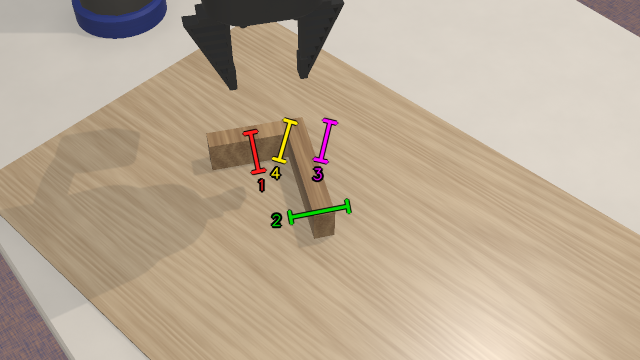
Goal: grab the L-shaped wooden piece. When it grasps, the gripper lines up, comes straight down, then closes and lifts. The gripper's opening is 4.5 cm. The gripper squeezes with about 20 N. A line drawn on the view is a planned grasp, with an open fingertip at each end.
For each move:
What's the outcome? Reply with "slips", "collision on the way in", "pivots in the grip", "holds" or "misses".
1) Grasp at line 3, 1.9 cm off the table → collision on the way in
